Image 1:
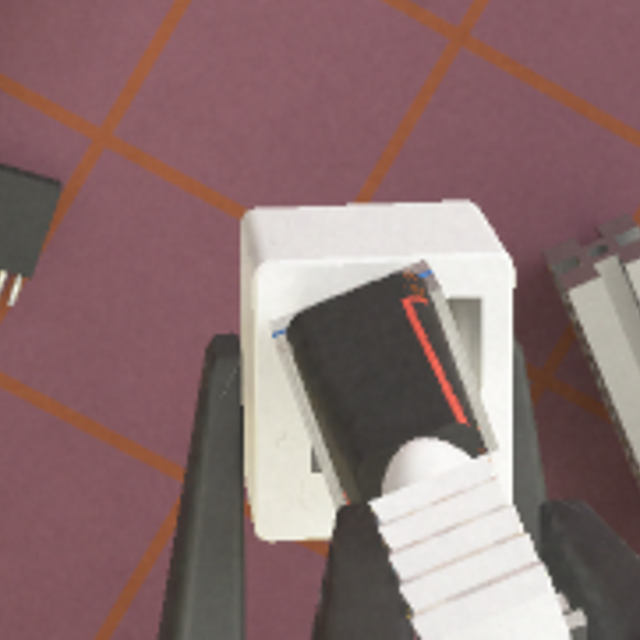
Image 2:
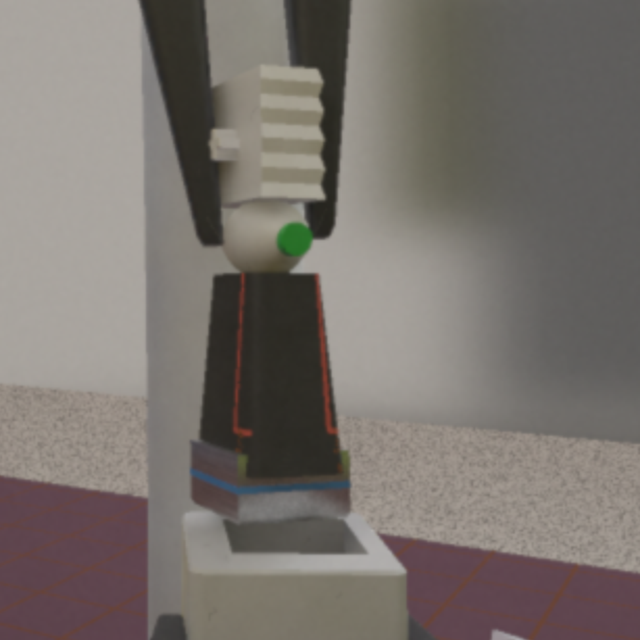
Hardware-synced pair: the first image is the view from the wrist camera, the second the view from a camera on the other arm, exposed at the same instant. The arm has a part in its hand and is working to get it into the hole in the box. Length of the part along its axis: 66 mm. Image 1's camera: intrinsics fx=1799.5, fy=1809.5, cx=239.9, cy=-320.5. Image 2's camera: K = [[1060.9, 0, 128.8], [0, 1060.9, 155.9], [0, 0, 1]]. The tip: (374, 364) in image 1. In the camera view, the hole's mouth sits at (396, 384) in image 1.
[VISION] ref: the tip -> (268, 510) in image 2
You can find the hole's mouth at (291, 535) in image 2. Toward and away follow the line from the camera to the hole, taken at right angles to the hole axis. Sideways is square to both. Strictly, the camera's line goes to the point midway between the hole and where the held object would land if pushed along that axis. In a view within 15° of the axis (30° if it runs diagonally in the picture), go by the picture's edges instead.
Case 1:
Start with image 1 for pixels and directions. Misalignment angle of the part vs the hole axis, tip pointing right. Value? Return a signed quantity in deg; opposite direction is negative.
-1
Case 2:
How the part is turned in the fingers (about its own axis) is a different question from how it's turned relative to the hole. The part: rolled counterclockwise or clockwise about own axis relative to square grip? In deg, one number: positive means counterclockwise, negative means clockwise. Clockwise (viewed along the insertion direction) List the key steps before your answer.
Across its tip, its midline runs from (300, 394) to (447, 334)
Square in the fingers, that would run from (295, 367) to (451, 360)
So it's rolled about 20° counterclockwise
Answer: 20
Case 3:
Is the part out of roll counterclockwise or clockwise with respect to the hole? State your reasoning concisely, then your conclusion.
Across its tip, its midline runs from (300, 394) to (447, 334)
Matched to the hole, that would run from (295, 367) to (451, 360)
So it's rolled about 20° counterclockwise
Answer: Counterclockwise
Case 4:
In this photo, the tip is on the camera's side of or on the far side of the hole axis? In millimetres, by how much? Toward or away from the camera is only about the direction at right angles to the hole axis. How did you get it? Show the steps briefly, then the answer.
Image 1: tip at (374, 364), hole at (396, 384)
Image 2: tip at (268, 510), hole at (291, 535)
Let g be the gap along the axis, d the offset away from image 1's camera, and s the offset to the right in image 1
s ≈ -1.5 mm
In image 1 it looks -2.8 mm out along the axis: 0.46 g + 0.89 d + 0.01 s = -2.8
In image 2 it looks 3.4 mm out along the axis: 0.97 g - 0.22 d + 0.12 s = 3.4
Solving: g = 2.7 mm, d = -4.5 mm
Answer: Camera's side, 4.5 mm
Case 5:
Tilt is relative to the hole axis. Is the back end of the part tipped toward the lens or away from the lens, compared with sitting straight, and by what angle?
Toward the lens, 2°
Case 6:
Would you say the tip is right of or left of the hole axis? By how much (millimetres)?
Left, 1.5 mm
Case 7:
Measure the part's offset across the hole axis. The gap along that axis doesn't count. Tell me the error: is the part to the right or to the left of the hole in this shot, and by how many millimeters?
To the left, 1.5 millimeters
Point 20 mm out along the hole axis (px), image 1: (433, 478)
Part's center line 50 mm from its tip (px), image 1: (481, 618)
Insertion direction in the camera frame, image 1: [-0.09, -0.07, 0.99]
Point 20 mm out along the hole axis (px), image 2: (289, 396)
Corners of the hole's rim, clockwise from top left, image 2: (222, 518), (344, 519), (369, 554), (231, 553)
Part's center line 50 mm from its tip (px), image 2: (263, 177)
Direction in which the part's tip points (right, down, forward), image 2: [0.00, 0.99, -0.13]
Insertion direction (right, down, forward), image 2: [0.00, 1.00, -0.09]
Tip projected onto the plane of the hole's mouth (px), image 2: (268, 528)
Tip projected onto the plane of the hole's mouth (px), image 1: (369, 353)
